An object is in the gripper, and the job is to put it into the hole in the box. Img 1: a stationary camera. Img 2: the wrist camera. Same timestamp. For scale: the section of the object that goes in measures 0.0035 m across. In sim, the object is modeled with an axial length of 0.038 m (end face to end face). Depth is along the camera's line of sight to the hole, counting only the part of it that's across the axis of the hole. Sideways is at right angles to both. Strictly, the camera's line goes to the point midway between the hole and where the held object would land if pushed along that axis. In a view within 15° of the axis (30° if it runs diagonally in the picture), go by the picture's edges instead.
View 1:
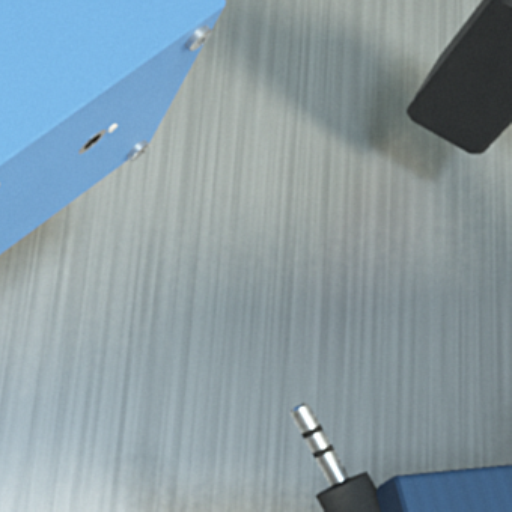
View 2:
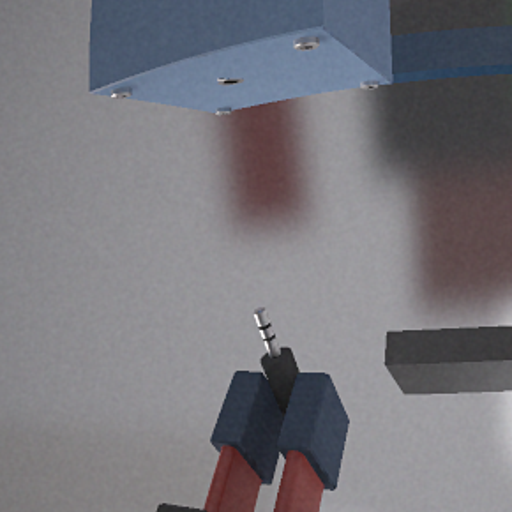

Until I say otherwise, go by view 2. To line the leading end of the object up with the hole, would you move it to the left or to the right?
Left
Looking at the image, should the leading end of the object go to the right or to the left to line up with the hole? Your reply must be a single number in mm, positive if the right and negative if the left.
-1.7
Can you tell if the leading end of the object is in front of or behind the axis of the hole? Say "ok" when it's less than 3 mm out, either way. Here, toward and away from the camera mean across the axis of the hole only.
Behind
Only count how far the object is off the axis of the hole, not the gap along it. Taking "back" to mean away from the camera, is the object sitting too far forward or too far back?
too far back
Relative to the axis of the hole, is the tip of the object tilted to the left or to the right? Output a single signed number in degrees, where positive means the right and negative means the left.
-10
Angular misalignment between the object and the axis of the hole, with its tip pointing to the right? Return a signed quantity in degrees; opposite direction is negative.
-10
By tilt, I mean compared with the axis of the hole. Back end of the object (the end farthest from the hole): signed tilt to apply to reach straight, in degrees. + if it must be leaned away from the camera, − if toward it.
-9°
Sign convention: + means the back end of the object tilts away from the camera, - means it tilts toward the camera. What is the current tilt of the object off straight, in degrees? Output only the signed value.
+9
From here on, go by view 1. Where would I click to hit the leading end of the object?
(297, 405)
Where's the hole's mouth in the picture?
(92, 141)
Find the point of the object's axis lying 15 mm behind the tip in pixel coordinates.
(344, 489)
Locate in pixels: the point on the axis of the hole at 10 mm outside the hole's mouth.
(128, 182)
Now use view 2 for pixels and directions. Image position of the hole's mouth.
(230, 81)
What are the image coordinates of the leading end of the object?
(258, 309)
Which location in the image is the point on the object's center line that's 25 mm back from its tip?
(289, 389)
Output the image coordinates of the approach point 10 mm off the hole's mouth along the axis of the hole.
(232, 121)
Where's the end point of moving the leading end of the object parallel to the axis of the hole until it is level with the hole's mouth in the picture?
(237, 85)
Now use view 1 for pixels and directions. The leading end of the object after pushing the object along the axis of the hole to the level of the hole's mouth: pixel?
(72, 154)
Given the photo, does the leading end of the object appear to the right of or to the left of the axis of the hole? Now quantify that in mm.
Left, 4.2 mm
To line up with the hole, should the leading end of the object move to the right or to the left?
Right
